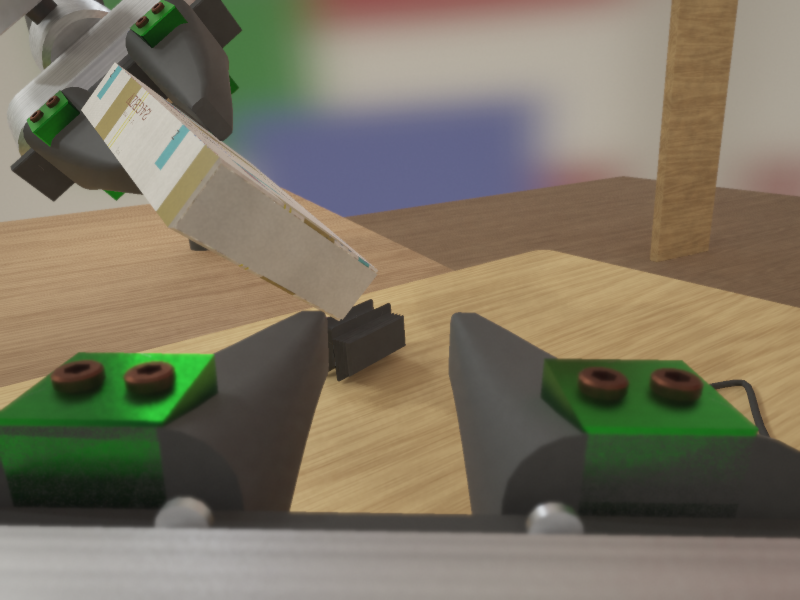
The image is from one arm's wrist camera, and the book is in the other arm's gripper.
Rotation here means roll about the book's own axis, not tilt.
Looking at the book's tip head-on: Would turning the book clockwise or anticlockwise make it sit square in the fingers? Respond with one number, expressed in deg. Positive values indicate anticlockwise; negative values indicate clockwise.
-11.2
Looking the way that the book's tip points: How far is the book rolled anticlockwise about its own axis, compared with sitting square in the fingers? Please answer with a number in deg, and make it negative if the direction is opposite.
-11.2
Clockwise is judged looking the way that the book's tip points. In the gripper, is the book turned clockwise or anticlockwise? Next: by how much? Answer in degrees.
11.2 degrees clockwise
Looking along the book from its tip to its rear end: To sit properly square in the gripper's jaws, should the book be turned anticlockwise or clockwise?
clockwise
